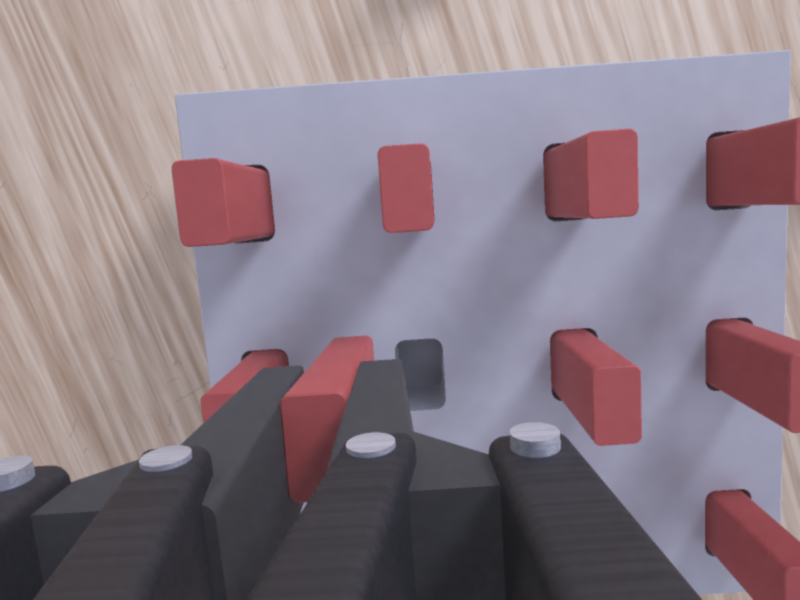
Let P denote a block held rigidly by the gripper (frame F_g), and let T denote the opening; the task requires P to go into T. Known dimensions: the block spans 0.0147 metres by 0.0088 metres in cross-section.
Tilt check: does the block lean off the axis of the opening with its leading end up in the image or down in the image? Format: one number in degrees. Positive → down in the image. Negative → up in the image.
3
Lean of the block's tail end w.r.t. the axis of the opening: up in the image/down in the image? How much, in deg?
3° up
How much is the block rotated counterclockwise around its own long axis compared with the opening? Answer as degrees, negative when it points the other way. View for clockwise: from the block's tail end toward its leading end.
0
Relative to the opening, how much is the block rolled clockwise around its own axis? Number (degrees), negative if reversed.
0
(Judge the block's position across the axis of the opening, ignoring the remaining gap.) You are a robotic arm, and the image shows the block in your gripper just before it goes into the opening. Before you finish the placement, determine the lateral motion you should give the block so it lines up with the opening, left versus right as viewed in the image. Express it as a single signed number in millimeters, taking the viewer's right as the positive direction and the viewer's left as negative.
+14 mm
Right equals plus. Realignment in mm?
14 mm
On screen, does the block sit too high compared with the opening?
Yes
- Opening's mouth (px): (420, 375)
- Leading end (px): (354, 370)
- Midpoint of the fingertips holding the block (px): (336, 419)
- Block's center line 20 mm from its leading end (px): (343, 394)
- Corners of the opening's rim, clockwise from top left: (393, 340), (442, 337), (446, 408), (399, 411)
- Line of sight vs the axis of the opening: 15°
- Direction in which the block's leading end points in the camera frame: [0.00, -0.10, 1.00]
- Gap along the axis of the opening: 10 mm
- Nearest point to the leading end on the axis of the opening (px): (420, 388)
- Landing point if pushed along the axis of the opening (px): (358, 358)
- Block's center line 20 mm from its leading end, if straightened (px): (343, 400)
